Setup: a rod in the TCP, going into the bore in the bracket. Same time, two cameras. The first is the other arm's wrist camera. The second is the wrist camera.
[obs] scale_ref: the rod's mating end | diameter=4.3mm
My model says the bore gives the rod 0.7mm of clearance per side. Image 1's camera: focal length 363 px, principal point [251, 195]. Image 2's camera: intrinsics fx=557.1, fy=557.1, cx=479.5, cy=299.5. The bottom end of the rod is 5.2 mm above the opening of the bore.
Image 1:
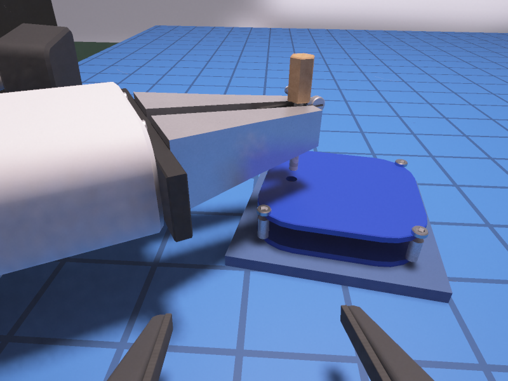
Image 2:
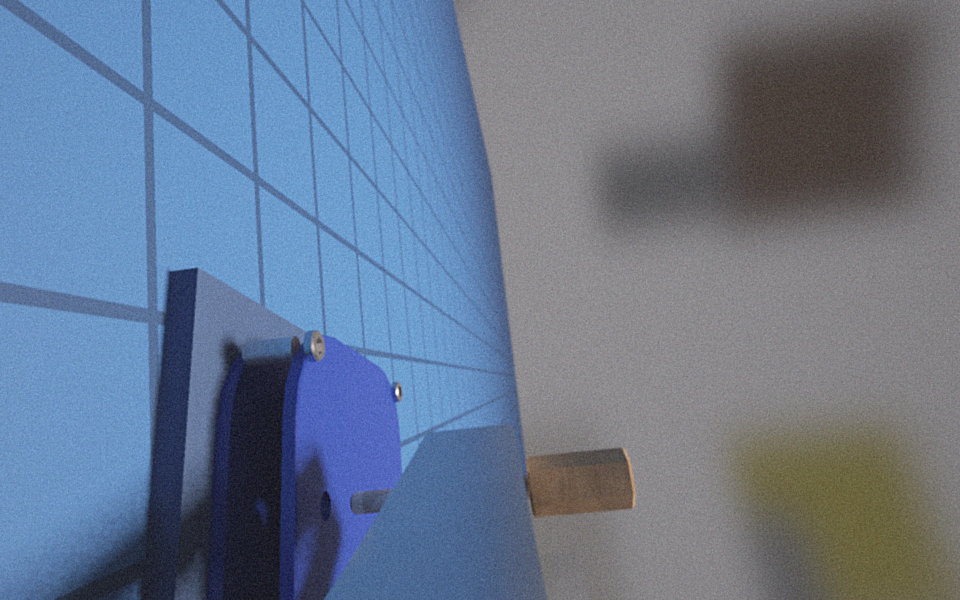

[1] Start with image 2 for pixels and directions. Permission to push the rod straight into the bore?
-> Yes. It's lined up and straight, so guide it straight in.
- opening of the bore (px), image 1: [291, 178]
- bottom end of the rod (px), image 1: [293, 169]
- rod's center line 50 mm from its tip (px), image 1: [301, 65]
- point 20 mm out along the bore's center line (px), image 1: [294, 142]
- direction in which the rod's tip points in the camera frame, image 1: [-0.01, 0.85, 0.53]
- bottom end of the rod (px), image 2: [352, 503]
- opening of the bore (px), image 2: [325, 506]
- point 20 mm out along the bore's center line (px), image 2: [425, 496]
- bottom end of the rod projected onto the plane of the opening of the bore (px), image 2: [326, 506]
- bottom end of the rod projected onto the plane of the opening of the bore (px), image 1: [292, 179]
